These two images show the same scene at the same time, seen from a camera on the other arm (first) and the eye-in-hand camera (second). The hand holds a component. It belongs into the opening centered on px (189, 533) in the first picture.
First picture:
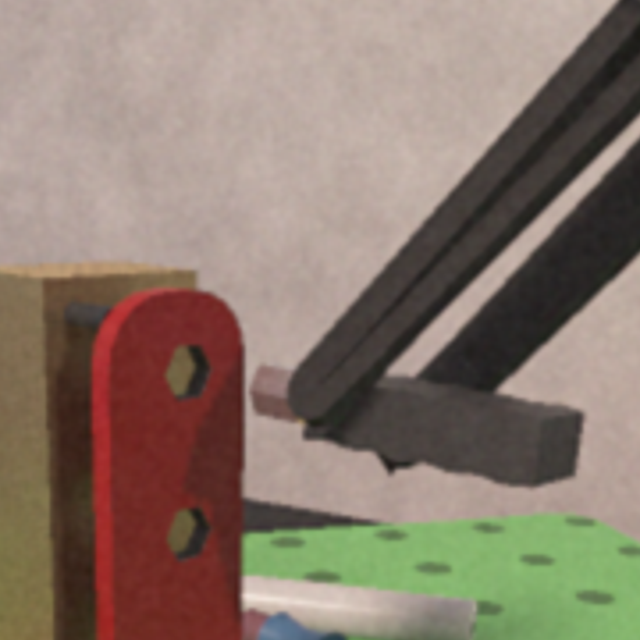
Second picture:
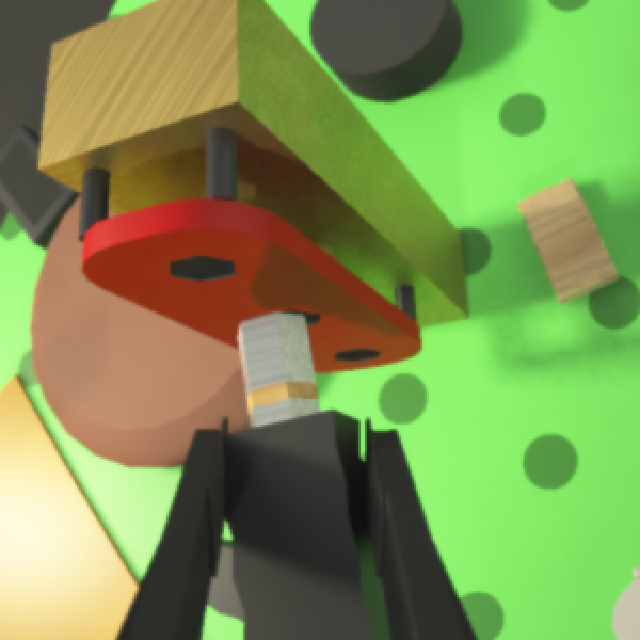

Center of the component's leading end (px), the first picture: [265, 388]
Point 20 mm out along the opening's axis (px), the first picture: [256, 555]
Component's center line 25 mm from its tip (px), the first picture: [366, 409]
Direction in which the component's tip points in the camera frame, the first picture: [-0.83, -0.21, 0.52]
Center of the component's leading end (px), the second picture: [270, 324]
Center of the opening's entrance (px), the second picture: [293, 319]
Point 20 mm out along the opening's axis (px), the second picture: [297, 416]
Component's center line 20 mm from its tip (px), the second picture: [289, 444]
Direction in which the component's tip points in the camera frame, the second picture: [-0.16, -0.92, 0.36]
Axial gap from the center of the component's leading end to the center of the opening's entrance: 11 mm
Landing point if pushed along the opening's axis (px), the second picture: [268, 261]
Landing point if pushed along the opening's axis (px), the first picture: [228, 381]
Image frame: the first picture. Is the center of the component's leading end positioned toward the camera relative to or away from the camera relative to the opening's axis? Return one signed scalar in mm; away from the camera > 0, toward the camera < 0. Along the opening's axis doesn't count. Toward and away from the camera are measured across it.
0
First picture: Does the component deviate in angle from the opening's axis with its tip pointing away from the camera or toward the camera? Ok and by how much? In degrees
6.9° toward
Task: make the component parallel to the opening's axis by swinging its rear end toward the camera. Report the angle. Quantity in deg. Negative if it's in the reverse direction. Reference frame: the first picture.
+6.9
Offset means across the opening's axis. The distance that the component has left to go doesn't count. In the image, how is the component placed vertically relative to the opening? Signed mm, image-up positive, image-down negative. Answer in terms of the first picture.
+33 mm
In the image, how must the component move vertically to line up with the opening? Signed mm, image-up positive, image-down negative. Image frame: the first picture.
-33 mm
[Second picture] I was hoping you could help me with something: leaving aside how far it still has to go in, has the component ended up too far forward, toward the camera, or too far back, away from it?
forward
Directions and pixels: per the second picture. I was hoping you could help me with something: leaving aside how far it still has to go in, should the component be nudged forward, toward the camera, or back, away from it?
back
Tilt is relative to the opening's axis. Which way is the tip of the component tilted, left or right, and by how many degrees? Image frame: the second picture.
Left, 6.8 degrees
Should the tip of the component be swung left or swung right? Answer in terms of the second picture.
It should be swung right.
